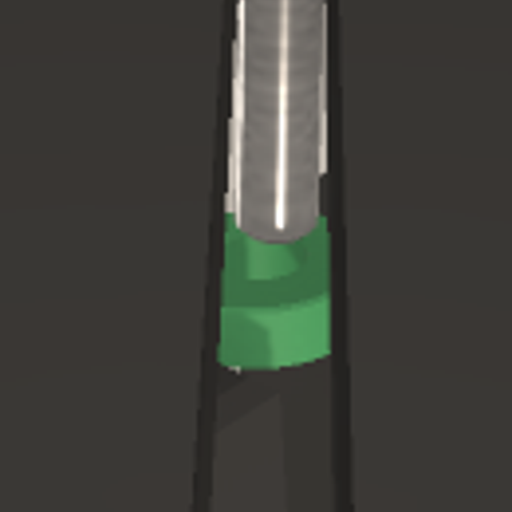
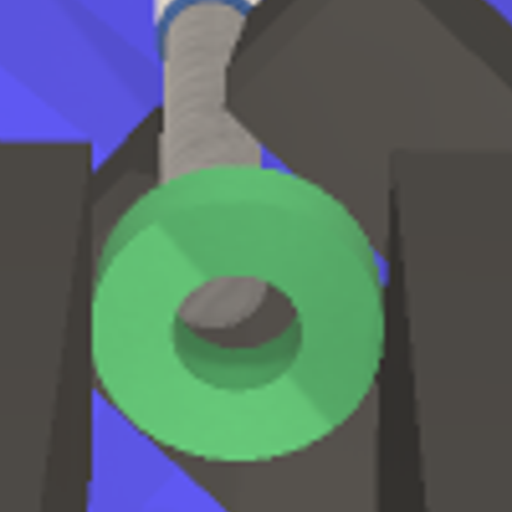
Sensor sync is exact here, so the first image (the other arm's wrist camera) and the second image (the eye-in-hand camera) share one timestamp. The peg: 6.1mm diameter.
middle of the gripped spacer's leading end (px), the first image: (261, 256)
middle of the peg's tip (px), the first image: (276, 228)
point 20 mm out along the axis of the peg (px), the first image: (271, 456)
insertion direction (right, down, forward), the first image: [0.02, -0.93, -0.37]
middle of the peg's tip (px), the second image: (212, 283)
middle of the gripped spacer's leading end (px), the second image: (237, 293)
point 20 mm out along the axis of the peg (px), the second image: (214, 443)
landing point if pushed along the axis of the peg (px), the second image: (237, 280)
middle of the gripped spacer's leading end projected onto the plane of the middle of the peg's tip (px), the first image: (261, 234)
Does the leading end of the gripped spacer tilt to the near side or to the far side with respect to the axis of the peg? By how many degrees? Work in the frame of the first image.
2° to the far side
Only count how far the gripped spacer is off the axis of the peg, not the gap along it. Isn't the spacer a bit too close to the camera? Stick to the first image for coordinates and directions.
Yes
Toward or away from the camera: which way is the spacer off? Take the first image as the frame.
Toward the camera
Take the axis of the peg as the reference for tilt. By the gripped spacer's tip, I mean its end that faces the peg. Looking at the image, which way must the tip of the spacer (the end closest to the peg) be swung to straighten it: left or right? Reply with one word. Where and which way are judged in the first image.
right
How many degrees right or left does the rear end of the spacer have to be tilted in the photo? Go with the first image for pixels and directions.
4° left.
